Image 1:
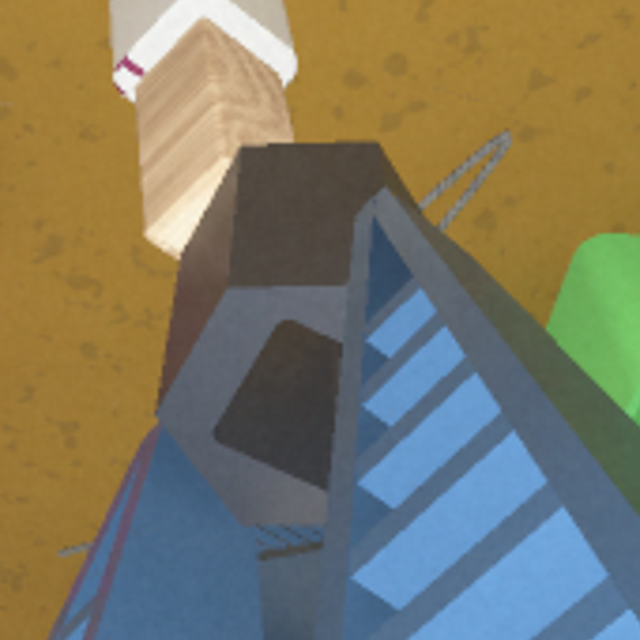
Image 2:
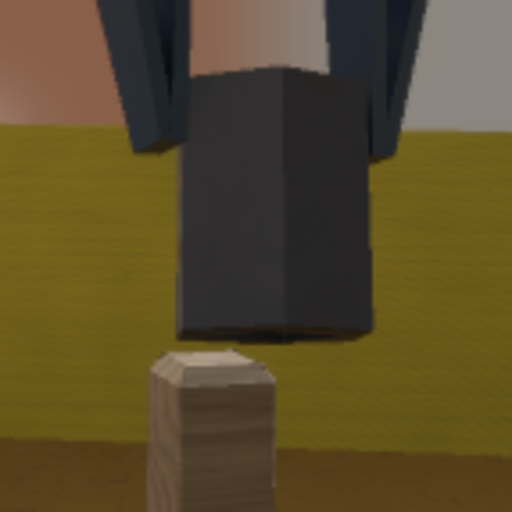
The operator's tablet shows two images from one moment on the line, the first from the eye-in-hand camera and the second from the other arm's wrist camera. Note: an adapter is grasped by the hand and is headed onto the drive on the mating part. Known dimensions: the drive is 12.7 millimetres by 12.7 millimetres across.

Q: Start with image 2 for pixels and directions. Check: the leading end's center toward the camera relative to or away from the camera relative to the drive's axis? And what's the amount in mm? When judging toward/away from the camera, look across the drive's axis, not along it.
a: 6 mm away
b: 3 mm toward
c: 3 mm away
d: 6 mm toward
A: b

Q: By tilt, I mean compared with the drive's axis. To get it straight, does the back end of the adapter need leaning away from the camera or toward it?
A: Toward the camera

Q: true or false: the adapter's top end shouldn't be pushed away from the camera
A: true

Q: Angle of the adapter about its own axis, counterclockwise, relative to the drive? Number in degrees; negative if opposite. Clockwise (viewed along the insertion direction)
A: 15

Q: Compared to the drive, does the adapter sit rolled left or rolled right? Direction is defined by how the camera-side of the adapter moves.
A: Right
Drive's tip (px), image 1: [230, 239]
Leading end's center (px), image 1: [312, 249]
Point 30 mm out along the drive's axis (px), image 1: [261, 448]
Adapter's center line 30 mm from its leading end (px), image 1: [315, 404]
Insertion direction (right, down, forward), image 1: [-0.12, -0.67, 0.73]
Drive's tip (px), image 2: [211, 358]
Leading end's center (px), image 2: [271, 337]
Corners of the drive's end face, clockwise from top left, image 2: [158, 353], [236, 349], [266, 363], [185, 368]
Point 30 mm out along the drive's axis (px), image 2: [215, 117]
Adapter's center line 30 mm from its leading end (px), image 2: [269, 99]
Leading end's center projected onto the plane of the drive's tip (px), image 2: [271, 363]
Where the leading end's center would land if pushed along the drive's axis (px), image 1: [307, 229]

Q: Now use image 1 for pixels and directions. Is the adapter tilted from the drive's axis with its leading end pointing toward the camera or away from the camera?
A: Away
